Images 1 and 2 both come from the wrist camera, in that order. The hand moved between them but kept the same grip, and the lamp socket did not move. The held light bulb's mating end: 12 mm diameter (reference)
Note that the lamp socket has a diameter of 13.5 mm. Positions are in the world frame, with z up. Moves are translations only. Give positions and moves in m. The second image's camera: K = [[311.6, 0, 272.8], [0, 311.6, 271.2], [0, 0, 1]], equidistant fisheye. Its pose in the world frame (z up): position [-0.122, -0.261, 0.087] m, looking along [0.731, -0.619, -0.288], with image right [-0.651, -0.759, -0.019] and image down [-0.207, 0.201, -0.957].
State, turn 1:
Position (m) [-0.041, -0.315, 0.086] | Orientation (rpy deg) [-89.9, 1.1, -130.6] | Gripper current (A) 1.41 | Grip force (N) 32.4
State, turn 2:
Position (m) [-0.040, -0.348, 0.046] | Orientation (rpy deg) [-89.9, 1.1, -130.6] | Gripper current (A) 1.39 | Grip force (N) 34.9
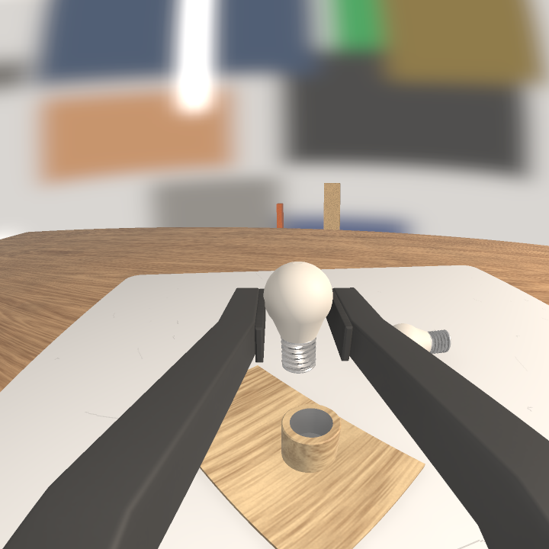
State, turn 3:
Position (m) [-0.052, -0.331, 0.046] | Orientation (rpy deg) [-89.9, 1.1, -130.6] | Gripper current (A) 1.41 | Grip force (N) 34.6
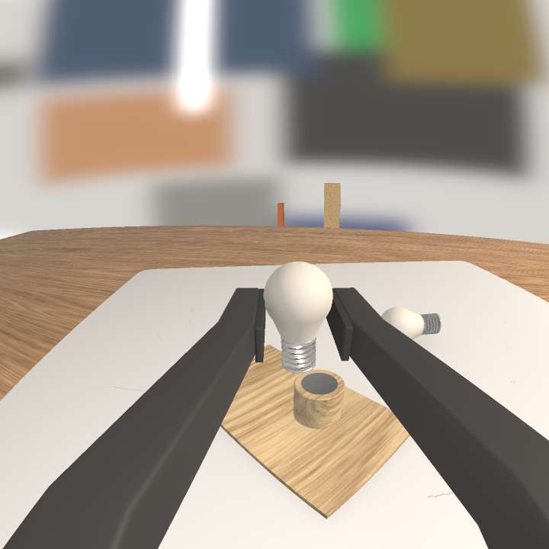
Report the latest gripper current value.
1.41 A
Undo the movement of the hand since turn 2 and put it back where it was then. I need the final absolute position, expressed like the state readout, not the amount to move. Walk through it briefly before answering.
Now at [-0.052, -0.331, 0.046]
Move by [0.012, -0.017, 0.000]
x: -0.052 + 0.012 = -0.040
y: -0.331 - 0.017 = -0.348
z: 0.046 + 0.000 = 0.046
Answer: [-0.040, -0.348, 0.046]
